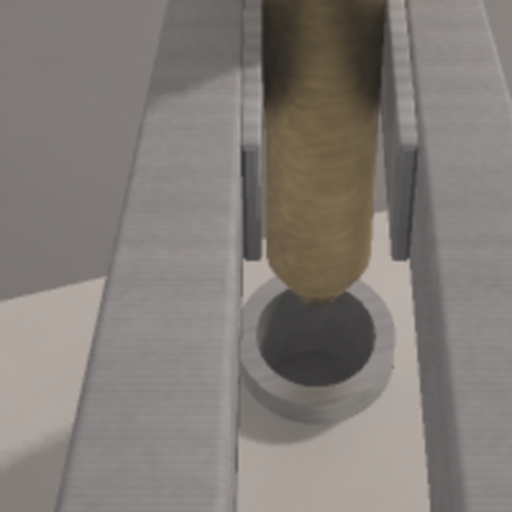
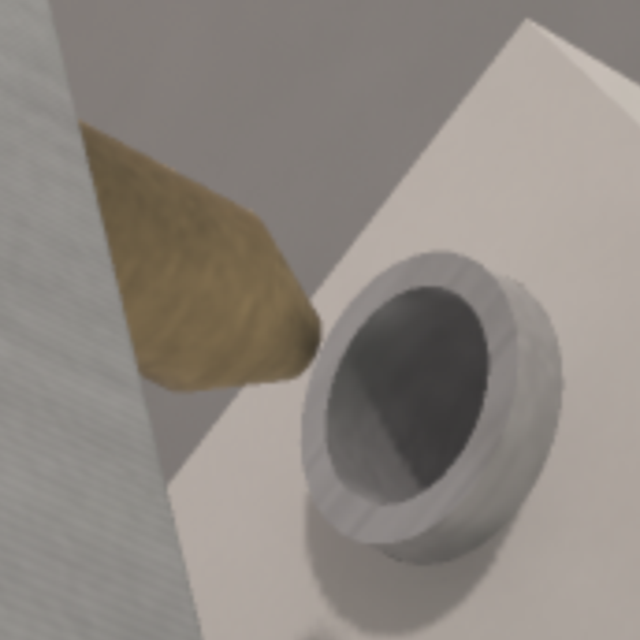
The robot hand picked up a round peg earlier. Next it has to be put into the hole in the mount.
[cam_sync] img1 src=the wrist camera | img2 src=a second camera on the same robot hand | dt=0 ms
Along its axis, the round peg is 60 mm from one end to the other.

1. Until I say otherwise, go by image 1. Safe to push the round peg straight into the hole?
Yes. It's lined up and straight, so push it straight in.
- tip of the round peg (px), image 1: [317, 288]
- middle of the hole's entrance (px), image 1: [315, 333]
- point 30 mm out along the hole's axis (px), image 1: [319, 155]
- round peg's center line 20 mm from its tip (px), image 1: [320, 165]
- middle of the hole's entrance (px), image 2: [403, 393]
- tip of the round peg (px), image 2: [295, 343]
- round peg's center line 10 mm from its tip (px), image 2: [163, 276]
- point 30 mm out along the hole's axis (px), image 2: [6, 194]
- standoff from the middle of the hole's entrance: 0.9 cm
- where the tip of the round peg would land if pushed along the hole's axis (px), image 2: [406, 399]
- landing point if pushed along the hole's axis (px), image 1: [316, 337]
